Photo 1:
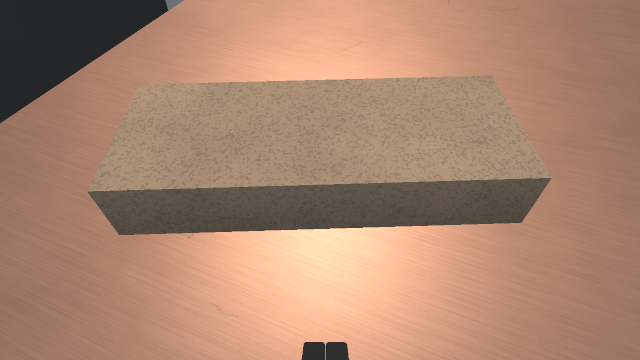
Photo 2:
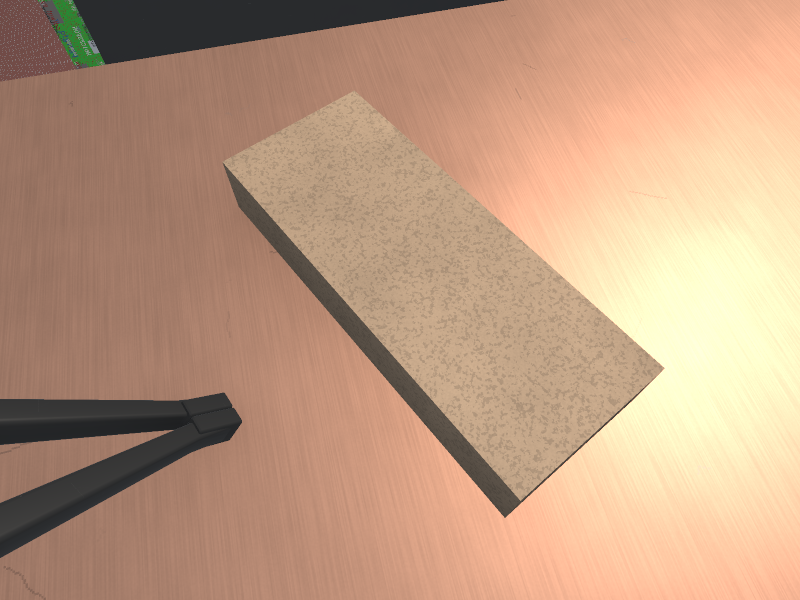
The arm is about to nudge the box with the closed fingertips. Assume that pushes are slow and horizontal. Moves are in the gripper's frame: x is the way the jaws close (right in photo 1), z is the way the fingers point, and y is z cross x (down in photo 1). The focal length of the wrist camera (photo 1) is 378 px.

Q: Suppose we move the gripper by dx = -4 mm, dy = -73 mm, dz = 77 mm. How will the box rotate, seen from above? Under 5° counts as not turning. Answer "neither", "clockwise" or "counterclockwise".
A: neither

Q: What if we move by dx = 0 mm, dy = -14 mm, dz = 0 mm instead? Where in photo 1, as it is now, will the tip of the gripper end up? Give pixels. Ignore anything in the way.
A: [325, 317]

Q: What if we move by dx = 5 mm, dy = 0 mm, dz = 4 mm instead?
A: [340, 352]
